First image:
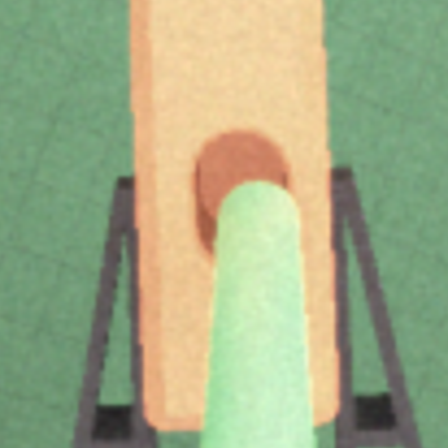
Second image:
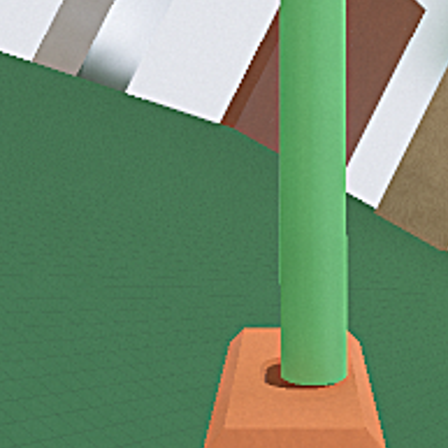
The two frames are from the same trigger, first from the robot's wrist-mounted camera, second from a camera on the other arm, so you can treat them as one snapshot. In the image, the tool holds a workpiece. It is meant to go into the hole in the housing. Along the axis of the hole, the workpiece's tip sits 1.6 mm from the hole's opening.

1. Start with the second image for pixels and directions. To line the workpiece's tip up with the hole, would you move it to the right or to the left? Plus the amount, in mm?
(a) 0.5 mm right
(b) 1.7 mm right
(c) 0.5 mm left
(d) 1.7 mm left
d

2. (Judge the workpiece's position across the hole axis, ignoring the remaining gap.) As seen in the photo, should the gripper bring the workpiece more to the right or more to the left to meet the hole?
It should bring it more to the left.

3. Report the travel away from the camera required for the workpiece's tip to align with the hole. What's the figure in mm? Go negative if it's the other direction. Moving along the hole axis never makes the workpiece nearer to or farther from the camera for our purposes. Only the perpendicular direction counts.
4.1

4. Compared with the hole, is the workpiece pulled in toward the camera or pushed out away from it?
Pulled in

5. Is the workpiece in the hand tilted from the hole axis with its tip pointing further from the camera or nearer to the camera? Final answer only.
further

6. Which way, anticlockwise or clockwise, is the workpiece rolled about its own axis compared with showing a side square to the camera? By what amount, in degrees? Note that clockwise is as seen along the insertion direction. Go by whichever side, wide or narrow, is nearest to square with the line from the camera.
clockwise, 1 degree
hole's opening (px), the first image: [240, 200]
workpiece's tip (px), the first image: [258, 243]
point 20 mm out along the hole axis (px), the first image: [239, 251]
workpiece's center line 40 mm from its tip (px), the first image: [257, 398]
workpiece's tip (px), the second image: [314, 367]
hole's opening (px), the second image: [301, 371]
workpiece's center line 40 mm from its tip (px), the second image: [313, 53]
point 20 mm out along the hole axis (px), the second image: [301, 217]
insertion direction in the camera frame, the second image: [0.00, 1.00, -0.05]
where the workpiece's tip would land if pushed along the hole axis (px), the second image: [314, 380]
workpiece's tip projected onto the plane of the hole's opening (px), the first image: [258, 239]

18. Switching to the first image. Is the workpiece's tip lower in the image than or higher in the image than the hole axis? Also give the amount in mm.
lower, 4.0 mm
